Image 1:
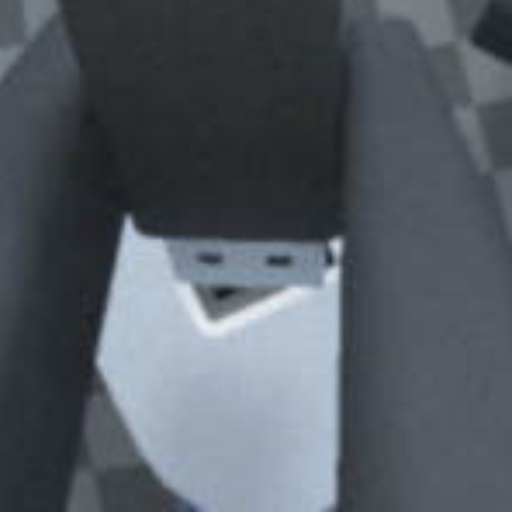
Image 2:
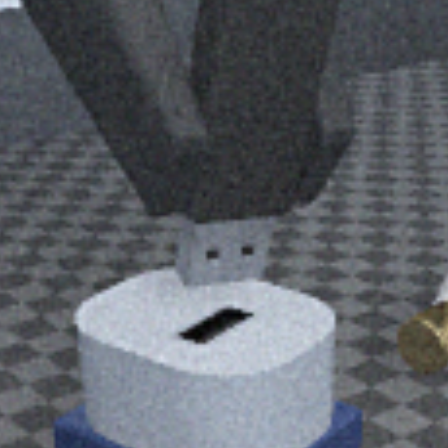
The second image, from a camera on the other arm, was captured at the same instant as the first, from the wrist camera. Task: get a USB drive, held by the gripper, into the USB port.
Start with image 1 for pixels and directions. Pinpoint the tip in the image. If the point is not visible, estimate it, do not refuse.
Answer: [251, 263]

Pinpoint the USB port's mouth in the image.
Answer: [262, 269]

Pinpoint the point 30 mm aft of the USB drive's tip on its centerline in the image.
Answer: [217, 66]

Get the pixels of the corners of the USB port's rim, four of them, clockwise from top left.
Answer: [184, 274], [312, 214], [340, 263], [210, 325]

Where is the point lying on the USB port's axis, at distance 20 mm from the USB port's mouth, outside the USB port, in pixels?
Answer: [260, 239]

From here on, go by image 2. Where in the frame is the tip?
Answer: [218, 274]

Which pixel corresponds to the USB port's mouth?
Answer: [215, 325]

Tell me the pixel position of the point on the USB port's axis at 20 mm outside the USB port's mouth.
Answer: [211, 192]

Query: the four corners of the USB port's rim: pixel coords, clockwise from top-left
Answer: [174, 336], [228, 305], [255, 314], [202, 345]

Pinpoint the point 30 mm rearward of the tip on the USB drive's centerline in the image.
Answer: [254, 80]

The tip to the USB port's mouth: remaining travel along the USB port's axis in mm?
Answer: 7.7 mm

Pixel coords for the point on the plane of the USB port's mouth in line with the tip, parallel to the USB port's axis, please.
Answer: [219, 323]

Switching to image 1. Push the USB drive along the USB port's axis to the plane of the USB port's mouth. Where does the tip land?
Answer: [253, 273]

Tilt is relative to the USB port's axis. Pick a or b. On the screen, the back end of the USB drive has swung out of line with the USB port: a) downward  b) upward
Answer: b

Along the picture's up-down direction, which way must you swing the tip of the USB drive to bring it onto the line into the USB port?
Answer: Upward

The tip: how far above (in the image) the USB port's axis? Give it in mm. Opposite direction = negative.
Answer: -0.4

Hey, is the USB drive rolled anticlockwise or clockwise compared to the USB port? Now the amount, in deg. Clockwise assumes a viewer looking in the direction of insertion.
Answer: clockwise, 29°

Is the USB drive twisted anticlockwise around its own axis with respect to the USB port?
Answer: no

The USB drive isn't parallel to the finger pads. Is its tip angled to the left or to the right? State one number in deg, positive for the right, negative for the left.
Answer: 0

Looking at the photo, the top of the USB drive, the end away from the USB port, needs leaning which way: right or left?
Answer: right

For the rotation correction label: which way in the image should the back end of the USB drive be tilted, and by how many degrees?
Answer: Right, 4°

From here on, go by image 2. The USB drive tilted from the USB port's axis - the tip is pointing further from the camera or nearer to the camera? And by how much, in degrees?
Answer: further, 14°

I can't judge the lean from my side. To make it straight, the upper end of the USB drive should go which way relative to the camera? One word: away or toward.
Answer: away
